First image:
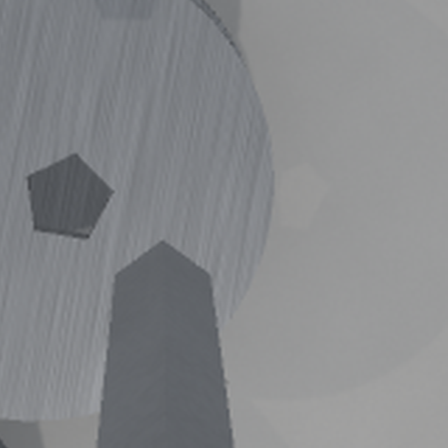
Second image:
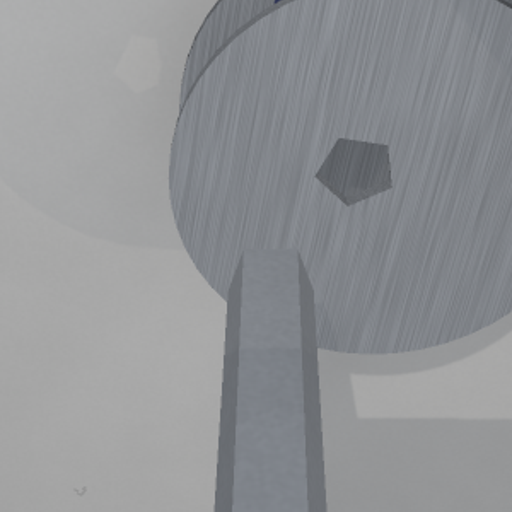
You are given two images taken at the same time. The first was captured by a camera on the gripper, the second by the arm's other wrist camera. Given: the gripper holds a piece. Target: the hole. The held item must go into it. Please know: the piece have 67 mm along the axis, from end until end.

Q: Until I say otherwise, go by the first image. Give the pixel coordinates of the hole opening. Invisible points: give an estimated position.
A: [67, 198]

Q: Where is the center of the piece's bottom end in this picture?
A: [162, 289]

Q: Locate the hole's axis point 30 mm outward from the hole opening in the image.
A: [43, 272]

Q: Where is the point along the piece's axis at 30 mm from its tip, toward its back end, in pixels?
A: [164, 414]

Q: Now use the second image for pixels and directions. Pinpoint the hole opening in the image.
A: [356, 171]

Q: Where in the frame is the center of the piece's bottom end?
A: [270, 278]

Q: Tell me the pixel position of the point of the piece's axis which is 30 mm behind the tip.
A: [270, 470]

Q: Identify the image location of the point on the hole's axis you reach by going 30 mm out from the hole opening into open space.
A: [377, 297]

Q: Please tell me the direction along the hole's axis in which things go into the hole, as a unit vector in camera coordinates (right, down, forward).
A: [-0.04, -0.46, 0.89]

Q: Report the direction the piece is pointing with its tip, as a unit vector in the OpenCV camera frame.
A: [-0.03, -0.45, 0.89]

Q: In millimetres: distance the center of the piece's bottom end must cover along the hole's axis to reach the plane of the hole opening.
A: 28.8 mm

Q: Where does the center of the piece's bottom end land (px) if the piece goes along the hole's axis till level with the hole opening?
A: [269, 158]

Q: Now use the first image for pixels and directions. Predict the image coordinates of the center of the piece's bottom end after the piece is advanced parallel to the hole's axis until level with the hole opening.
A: [163, 214]

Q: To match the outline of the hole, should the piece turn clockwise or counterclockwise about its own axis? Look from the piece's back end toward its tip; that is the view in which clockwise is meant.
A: Clockwise

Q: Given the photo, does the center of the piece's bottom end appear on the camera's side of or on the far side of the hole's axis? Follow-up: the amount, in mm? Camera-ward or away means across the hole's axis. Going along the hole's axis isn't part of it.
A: Far side, 0.1 mm

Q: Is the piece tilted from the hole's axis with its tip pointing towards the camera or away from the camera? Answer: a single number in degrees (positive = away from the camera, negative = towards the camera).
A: -0.1
